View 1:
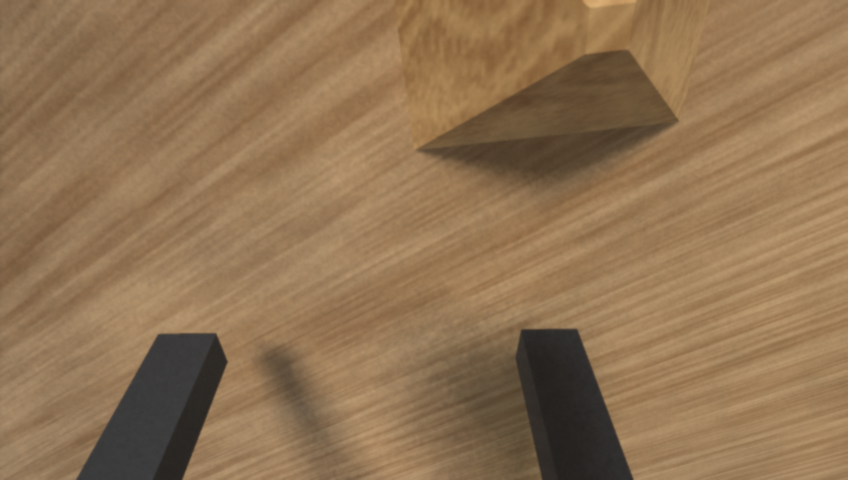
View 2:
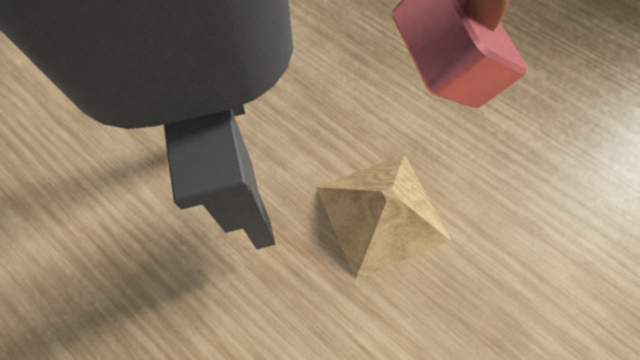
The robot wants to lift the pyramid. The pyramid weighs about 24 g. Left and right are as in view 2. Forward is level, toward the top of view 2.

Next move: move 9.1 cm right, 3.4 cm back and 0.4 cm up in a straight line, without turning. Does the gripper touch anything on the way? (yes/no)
no
